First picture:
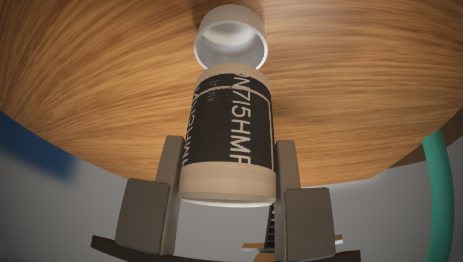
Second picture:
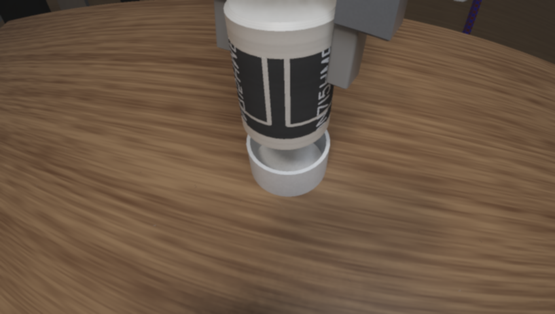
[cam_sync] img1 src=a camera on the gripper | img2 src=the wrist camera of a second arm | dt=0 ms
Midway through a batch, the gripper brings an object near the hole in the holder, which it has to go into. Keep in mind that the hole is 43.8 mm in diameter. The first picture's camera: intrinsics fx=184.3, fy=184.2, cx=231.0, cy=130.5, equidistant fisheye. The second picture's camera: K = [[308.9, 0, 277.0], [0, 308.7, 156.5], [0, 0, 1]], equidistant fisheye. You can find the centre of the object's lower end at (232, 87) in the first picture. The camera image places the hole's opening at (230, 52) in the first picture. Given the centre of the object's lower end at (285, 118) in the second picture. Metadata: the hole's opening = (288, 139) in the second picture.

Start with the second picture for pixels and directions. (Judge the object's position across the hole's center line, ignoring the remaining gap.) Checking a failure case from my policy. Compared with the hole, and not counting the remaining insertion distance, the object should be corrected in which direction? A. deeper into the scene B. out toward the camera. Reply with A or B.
A
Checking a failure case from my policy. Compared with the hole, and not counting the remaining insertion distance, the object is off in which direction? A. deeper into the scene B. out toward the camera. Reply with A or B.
B
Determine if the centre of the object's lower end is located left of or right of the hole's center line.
left
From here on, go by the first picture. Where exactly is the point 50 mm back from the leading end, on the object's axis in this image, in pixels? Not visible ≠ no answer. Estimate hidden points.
(228, 173)
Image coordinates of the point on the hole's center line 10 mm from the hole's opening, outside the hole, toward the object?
(229, 62)
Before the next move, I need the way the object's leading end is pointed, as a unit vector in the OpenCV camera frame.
[0.04, -0.89, 0.46]
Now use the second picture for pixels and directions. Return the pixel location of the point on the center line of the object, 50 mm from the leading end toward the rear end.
(283, 29)
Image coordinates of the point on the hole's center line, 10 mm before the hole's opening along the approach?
(287, 127)
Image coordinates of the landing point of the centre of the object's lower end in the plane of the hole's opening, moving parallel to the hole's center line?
(286, 149)
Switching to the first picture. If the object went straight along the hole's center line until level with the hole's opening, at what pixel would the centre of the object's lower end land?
(234, 59)
